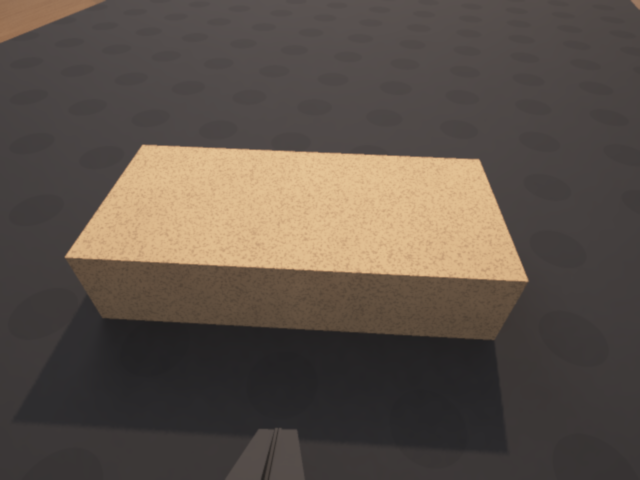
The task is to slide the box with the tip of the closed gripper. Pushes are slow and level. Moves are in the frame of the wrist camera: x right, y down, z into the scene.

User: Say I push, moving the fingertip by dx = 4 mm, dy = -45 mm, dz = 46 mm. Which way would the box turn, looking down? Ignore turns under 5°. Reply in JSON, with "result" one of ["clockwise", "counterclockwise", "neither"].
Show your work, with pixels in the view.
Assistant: The push goes from (278, 440) to (302, 266).
In the view, it goes mostly up.
The center of mass is at (302, 233). Projected to the push's height, it's at (302, 239).
The push's line passes through the center of mass.
Pushing up, through the center of mass, slides it with almost no turn.
Answer: {"result": "neither"}
